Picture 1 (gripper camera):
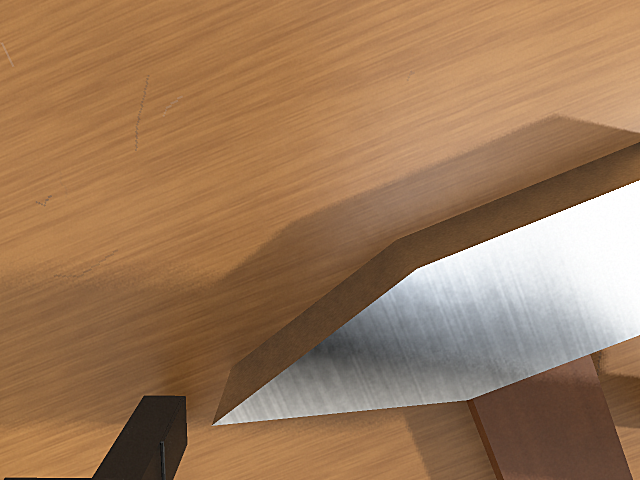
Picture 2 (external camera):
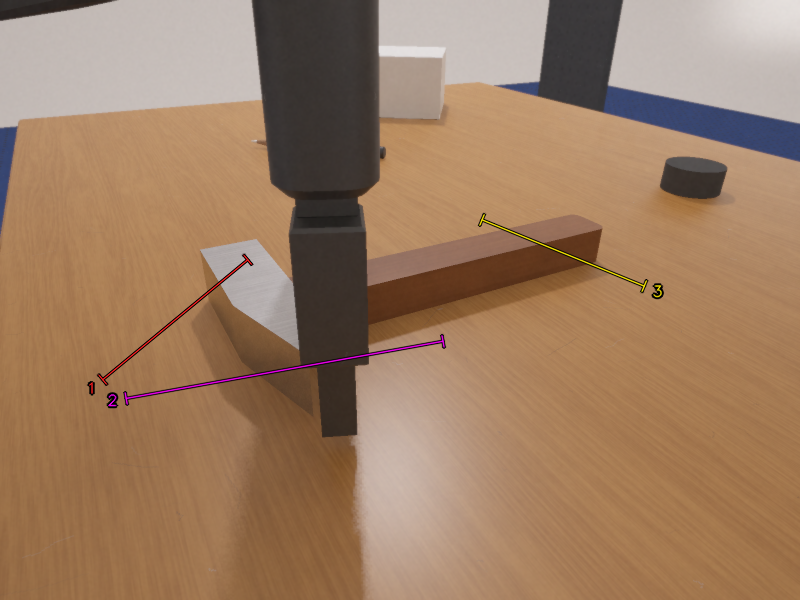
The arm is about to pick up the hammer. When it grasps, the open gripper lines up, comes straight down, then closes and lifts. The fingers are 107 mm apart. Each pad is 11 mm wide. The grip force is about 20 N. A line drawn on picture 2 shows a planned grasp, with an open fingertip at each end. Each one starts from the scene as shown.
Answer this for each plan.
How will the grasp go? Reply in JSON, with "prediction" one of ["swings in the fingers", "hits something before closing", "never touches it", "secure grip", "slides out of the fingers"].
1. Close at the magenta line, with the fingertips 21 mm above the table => {"prediction": "swings in the fingers"}
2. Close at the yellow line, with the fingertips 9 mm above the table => {"prediction": "swings in the fingers"}
